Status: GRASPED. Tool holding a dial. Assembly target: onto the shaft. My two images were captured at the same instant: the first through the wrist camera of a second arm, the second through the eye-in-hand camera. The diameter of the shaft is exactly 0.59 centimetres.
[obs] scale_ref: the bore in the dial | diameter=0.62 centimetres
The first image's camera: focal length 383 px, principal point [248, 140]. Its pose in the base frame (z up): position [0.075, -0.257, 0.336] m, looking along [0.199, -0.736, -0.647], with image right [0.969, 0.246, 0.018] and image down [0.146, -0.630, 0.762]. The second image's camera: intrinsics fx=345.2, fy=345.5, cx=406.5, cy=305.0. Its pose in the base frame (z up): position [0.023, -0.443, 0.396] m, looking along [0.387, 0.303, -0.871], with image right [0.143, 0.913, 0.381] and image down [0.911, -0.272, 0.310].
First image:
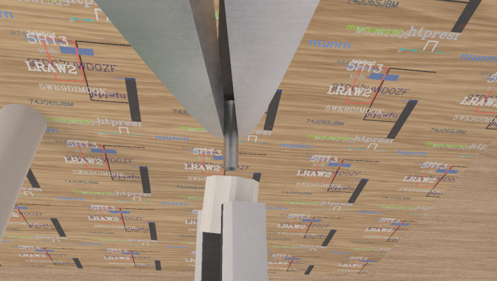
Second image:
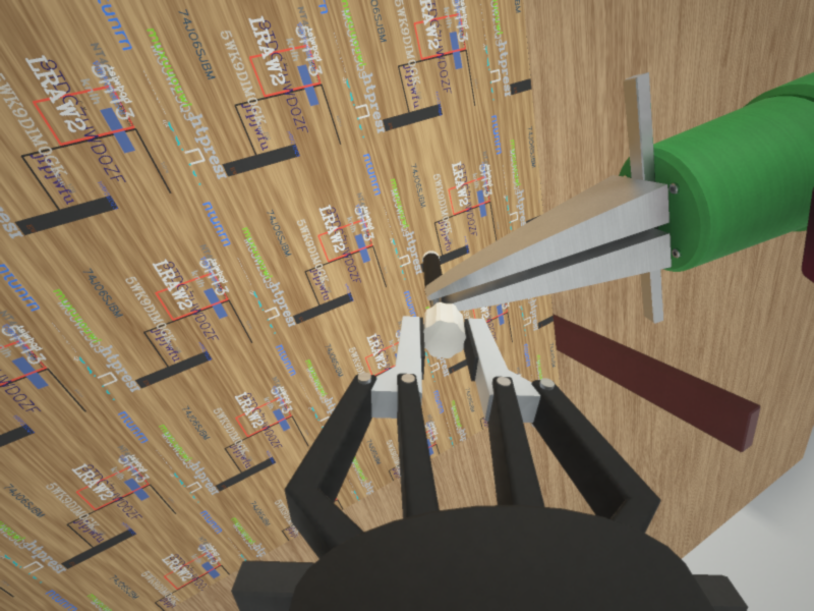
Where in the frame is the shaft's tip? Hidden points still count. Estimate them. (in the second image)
[438, 316]
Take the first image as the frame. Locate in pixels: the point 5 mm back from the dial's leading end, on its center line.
[231, 192]
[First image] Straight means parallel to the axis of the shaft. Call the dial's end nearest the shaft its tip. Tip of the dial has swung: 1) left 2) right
2
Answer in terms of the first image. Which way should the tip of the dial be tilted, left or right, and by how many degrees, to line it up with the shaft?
Left, 5 degrees
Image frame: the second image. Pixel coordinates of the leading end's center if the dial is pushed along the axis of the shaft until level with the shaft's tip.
[442, 316]
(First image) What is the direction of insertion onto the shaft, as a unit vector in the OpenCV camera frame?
[0.00, -0.96, 0.27]
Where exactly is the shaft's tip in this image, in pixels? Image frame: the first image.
[230, 171]
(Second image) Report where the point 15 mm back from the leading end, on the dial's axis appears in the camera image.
[443, 334]
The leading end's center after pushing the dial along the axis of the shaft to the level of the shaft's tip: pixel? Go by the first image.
[232, 170]
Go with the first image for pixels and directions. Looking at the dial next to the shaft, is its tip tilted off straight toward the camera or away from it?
Its tip is tilted off toward the camera.
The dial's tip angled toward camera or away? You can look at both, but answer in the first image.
toward
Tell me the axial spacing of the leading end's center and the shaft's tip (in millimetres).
3.4
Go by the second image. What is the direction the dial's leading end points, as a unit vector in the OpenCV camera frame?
[0.08, -0.40, 0.91]
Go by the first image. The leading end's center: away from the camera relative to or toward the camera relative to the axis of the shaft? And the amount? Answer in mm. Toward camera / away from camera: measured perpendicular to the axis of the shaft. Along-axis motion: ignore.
1.9 mm toward
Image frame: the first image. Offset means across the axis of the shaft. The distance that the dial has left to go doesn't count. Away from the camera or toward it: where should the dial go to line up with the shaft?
Away from it
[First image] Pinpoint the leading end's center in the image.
[232, 179]
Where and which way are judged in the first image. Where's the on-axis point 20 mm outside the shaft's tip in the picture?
[229, 223]
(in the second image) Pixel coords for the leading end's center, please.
[443, 320]
